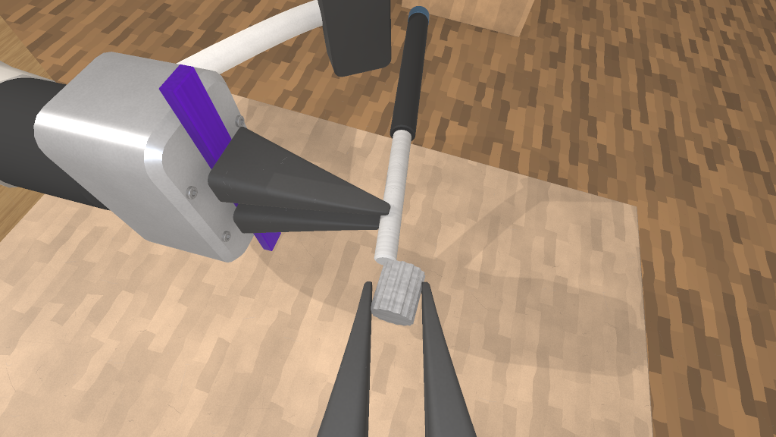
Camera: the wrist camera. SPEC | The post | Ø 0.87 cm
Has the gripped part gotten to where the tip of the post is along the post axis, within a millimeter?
No
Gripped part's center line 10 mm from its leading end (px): (396, 297)
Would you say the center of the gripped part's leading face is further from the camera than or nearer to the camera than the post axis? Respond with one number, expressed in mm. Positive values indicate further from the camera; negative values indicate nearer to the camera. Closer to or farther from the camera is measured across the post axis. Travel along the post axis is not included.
-14.3
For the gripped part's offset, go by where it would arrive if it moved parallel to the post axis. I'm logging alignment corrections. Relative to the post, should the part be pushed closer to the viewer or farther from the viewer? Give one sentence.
It should be pushed farther from the viewer.
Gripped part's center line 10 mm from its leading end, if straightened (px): (401, 298)
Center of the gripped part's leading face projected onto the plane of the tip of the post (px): (406, 247)
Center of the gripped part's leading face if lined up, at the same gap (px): (382, 283)
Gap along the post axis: 8.8 mm
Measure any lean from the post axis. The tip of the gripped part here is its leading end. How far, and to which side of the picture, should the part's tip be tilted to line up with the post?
9° to the left
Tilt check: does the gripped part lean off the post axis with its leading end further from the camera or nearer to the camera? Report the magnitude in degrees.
2° nearer
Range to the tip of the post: 14.8 cm
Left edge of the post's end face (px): (375, 260)
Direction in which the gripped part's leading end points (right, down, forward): [0.27, -0.84, 0.47]
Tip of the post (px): (385, 261)
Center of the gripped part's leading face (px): (404, 270)
